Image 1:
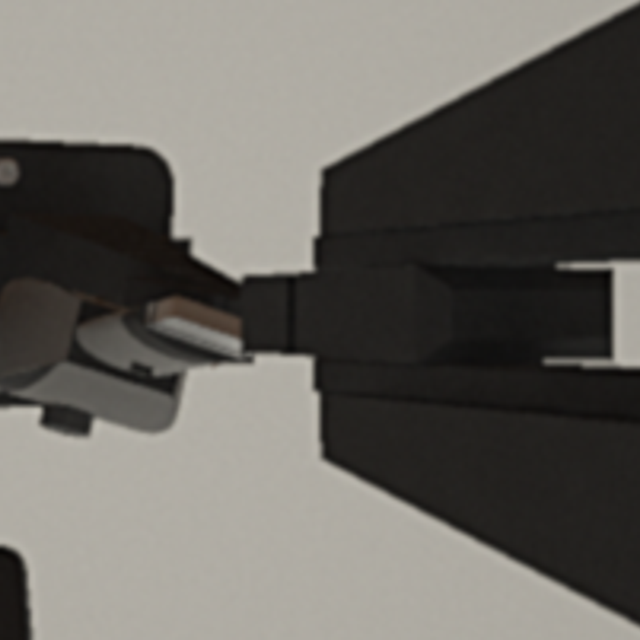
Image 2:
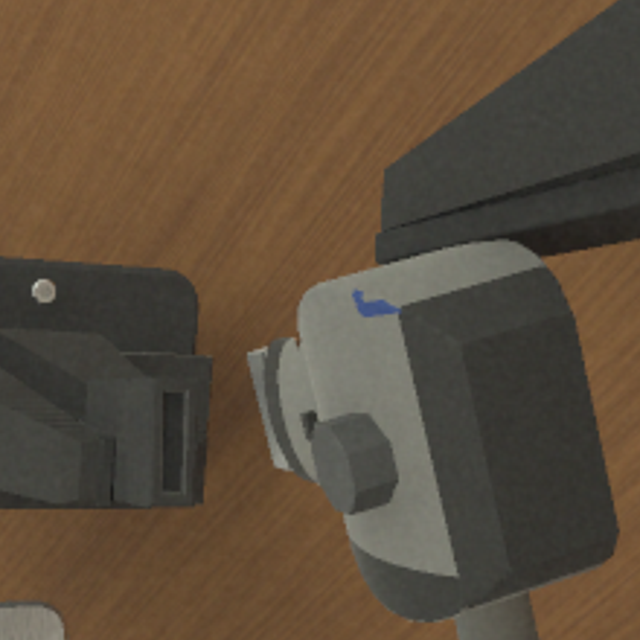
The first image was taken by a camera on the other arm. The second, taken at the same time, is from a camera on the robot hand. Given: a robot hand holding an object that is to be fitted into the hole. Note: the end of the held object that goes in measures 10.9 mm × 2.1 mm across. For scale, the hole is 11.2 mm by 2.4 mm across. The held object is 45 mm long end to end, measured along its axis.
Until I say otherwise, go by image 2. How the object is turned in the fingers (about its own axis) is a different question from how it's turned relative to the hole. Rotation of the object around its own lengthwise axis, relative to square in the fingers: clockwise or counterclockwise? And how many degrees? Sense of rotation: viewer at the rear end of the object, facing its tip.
counterclockwise, 17°
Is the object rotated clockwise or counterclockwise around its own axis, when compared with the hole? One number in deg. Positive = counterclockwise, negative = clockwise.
18
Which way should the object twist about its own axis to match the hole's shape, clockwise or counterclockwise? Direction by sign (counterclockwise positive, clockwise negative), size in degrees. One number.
-18
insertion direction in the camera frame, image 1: [0.36, 0.00, -0.93]
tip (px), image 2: (270, 406)
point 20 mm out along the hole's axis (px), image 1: (209, 314)
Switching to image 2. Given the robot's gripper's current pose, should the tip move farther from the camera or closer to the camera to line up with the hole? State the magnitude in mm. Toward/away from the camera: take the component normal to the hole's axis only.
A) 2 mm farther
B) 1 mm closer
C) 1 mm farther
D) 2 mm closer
C
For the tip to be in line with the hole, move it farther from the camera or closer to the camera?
farther
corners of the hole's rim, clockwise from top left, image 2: (165, 392), (185, 393), (183, 492), (163, 492)
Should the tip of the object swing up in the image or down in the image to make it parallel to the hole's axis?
down
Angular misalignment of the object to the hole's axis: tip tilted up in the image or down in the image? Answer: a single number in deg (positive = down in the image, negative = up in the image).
-3
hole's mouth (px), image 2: (174, 442)
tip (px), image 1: (224, 324)
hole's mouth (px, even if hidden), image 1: (324, 314)
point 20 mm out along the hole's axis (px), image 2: (254, 448)
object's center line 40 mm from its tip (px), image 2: (496, 436)
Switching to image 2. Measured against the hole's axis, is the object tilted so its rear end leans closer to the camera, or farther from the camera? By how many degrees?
closer, 7°
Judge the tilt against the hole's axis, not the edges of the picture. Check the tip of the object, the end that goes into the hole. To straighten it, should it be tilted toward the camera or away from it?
Toward the camera
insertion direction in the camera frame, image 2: [-0.35, -0.04, 0.94]
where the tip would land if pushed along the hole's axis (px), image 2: (167, 406)
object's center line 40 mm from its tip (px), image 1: (65, 363)
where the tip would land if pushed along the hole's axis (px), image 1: (369, 326)
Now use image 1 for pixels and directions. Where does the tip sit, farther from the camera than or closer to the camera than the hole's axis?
farther
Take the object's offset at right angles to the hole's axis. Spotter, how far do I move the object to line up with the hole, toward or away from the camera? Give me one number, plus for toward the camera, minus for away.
+4 mm
